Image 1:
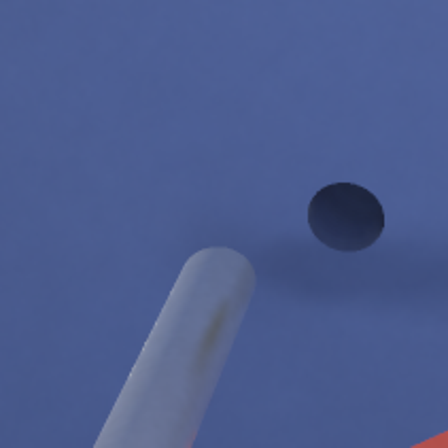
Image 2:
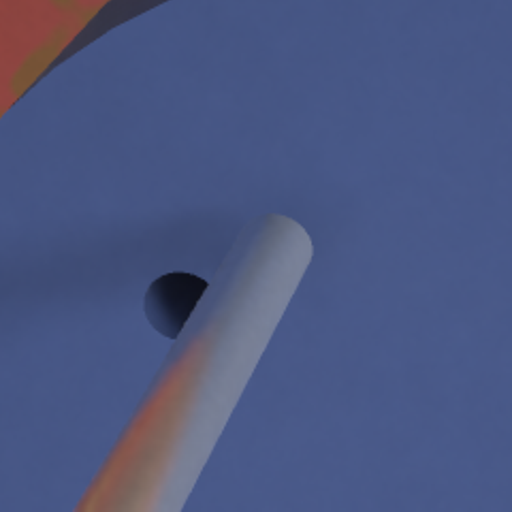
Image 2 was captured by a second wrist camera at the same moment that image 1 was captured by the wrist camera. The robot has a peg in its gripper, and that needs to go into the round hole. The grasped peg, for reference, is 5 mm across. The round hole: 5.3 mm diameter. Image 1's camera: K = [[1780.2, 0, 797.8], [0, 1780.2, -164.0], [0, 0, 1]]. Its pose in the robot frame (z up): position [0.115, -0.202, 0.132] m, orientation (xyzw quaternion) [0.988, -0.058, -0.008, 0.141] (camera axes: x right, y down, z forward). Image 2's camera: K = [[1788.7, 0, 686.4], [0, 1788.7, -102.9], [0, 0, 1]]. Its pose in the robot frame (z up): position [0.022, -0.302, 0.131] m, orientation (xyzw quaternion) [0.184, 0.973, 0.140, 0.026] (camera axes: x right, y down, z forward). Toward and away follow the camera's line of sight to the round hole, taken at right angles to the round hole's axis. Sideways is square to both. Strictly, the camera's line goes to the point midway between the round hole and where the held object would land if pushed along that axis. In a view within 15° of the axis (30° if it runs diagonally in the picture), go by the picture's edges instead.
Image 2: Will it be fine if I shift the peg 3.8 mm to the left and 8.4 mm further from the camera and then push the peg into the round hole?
No. Swing the peg's rear end 2° to the right and 7° nearer to the camera, pivoting on its tip. Then make that move, and guide it straight in.
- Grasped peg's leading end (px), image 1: x=218, y=280
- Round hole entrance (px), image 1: x=345, y=217
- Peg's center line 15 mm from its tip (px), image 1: x=166, y=396
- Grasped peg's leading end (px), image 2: x=275, y=246
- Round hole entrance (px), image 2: x=182, y=306
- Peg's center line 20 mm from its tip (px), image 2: x=168, y=438
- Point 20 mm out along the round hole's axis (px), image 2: x=89, y=479
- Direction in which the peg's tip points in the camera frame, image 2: [0.09, -0.36, 0.93]
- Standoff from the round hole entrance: 2.1 mm
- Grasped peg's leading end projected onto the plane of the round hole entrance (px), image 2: x=282, y=231
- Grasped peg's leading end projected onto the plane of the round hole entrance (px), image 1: x=227, y=265

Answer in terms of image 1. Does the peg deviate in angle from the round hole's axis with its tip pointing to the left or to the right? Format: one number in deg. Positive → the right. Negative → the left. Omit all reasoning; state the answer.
-4

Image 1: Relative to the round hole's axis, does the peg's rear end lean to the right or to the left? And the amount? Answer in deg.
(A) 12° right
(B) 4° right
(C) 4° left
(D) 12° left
B

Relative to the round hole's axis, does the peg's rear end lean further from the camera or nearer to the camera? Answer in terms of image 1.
Nearer
